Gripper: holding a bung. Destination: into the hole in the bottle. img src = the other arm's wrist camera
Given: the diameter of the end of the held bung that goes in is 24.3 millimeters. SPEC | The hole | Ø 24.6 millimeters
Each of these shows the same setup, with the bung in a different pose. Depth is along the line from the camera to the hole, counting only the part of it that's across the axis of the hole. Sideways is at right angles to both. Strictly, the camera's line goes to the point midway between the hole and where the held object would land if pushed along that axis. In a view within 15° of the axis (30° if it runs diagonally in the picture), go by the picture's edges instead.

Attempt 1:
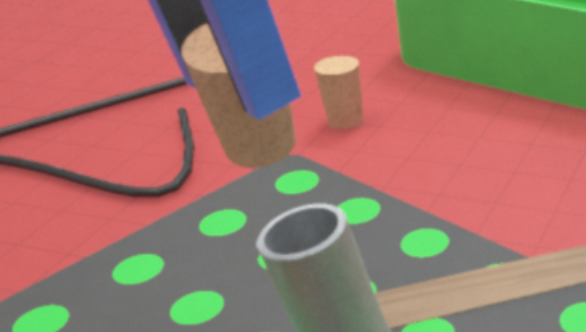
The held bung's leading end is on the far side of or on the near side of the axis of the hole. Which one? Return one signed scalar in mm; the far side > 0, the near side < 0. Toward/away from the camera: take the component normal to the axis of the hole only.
3.6
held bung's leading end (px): [260, 143]
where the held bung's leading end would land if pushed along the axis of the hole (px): [295, 226]

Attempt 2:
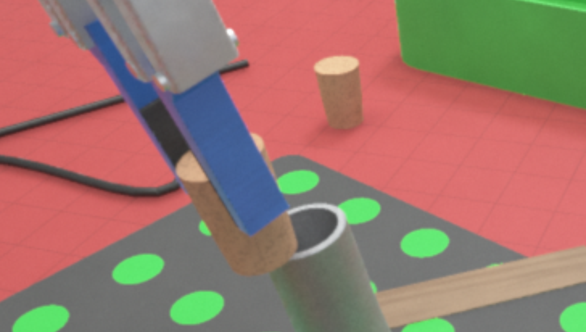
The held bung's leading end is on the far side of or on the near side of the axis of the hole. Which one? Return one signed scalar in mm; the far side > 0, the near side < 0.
-5.0
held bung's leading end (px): [263, 253]
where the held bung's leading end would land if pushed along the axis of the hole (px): [264, 254]
